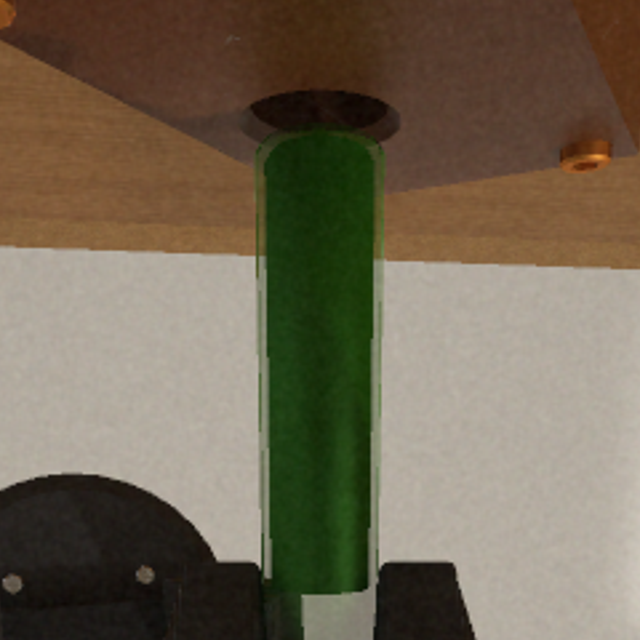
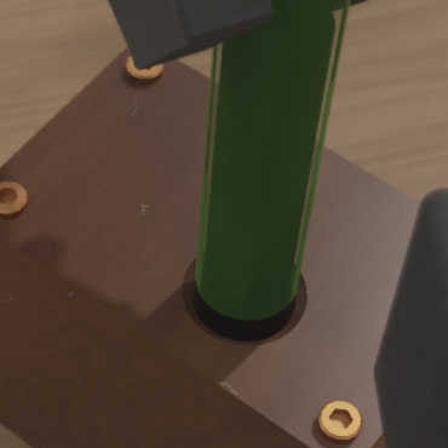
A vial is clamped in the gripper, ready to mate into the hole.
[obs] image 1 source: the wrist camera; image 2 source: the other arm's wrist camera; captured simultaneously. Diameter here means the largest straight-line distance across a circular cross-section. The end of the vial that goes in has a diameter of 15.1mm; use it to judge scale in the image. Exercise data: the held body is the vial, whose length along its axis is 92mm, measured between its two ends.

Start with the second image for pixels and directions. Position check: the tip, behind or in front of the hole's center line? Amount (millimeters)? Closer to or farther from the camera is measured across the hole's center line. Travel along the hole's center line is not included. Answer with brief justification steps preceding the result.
The second image: tip at (246, 282), hole at (244, 291)
The first image: tip at (319, 149), hole at (319, 124)
Let g be the gap along the axis, d the offset away from the second image's camera, and s the offset to the right in the second image
s ≈ -0.1 mm
In the second image it looks 1.4 mm out along the axis: 0.54 g + 0.84 d = 1.4
In the first image it looks 2.3 mm out along the axis: 0.95 g - 0.26 d + 0.18 s = 2.3
Solving: g = 2.5 mm, d = 0.1 mm
So: 0.1 mm behind
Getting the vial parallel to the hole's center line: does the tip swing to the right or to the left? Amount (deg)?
2 degrees left
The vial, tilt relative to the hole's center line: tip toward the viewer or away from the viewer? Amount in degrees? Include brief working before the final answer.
If it were straight, the vial would be seen about 33° from end-on
It's seen about 36° from end-on
Its back end leans 36 - 33 = 3° away from the viewer, so its tip points toward the viewer
So: 3 degrees toward
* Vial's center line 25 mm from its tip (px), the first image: (319, 376)
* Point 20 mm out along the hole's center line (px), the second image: (259, 213)
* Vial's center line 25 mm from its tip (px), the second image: (260, 170)
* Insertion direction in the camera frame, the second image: [-0.01, 0.51, 0.86]
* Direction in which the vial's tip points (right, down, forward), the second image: [0.02, 0.56, 0.83]
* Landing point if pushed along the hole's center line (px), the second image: (244, 291)
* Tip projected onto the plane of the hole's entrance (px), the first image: (319, 124)
